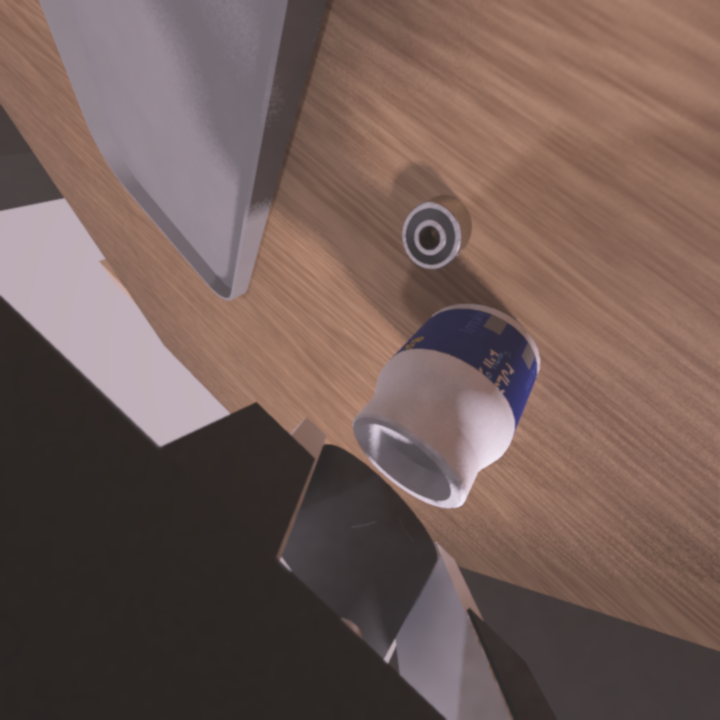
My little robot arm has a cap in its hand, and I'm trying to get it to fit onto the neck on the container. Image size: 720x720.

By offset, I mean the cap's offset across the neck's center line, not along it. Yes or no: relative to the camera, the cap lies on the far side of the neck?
Yes

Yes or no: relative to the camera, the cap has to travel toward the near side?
Yes

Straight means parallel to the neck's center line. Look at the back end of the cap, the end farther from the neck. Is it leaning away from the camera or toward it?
Toward it

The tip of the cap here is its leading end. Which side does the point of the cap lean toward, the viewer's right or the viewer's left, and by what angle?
The viewer's right, 4°

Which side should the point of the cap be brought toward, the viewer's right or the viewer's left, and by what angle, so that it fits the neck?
The viewer's left, 4°

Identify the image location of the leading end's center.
[371, 500]

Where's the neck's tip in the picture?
[400, 462]

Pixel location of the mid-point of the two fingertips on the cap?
[357, 510]

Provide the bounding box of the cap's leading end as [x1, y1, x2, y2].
[321, 443, 438, 562]

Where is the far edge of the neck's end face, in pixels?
[389, 478]

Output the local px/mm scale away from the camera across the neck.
1.2

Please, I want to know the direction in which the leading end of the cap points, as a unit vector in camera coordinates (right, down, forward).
[0.66, -0.52, 0.53]

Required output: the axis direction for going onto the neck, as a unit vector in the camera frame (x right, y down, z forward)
[0.61, -0.58, 0.54]

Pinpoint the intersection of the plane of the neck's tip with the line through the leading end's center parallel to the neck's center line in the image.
[394, 466]
